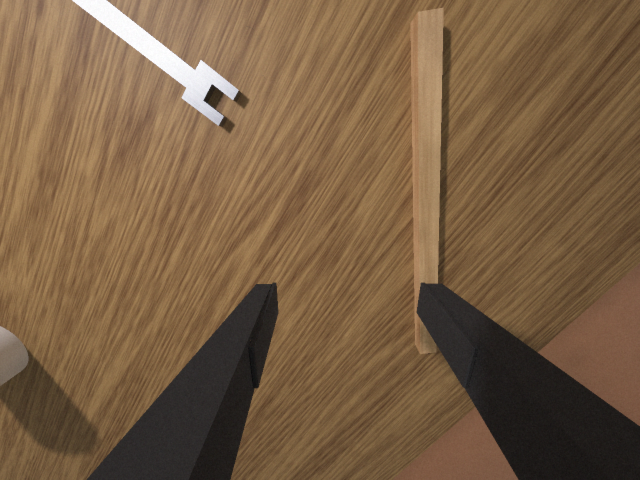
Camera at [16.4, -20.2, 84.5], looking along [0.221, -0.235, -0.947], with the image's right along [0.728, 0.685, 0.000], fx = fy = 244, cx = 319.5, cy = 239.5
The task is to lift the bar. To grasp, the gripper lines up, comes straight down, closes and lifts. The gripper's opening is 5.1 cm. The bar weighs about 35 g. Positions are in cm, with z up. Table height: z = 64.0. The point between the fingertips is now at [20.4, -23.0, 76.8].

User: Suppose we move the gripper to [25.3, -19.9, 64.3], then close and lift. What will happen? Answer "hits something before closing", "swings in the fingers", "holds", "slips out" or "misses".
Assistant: hits something before closing

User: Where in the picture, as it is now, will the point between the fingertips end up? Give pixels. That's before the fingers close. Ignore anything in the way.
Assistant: [397, 228]
